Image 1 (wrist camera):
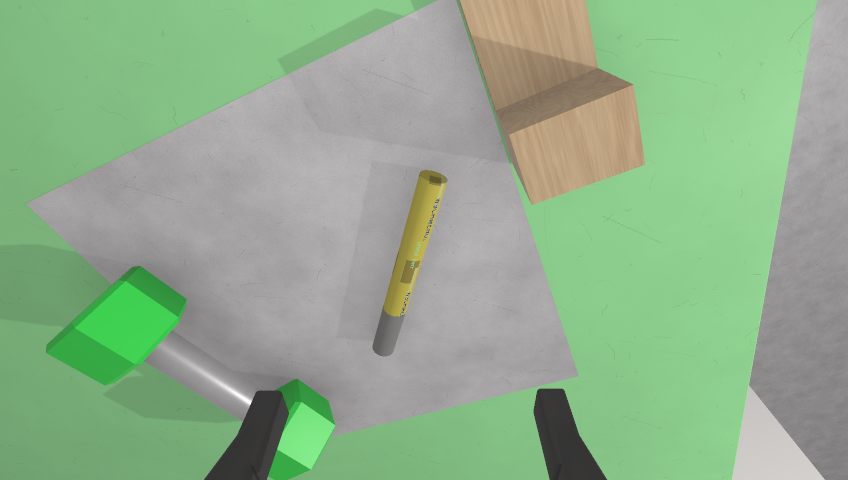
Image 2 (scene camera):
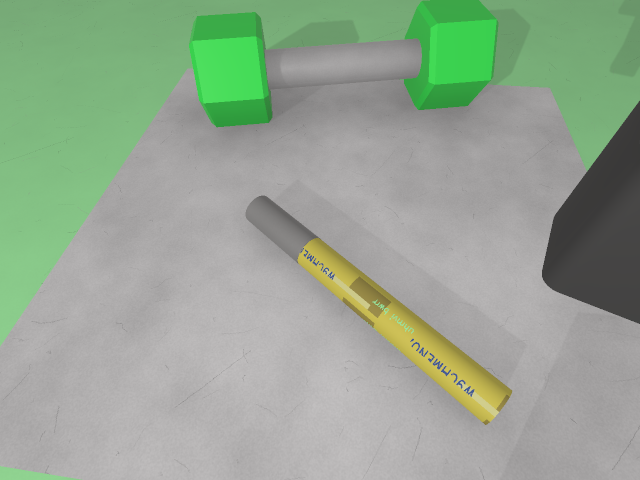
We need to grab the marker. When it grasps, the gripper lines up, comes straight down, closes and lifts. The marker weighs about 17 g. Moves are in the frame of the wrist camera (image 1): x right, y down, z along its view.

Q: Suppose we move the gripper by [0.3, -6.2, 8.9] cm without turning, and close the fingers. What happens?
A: The fingers miss it, and close on air.

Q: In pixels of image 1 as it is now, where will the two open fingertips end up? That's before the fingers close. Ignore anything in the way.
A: [347, 223] and [494, 220]

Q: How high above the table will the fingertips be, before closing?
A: 2.2 cm

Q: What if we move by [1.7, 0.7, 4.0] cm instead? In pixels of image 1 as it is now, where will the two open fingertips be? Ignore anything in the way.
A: [358, 379] and [549, 378]

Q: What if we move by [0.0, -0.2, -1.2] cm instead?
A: [272, 410] and [545, 409]

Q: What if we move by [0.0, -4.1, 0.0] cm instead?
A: [286, 278] and [534, 274]

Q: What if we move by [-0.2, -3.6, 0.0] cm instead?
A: [280, 293] and [528, 289]

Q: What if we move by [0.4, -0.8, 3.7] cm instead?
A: [326, 346] and [519, 344]
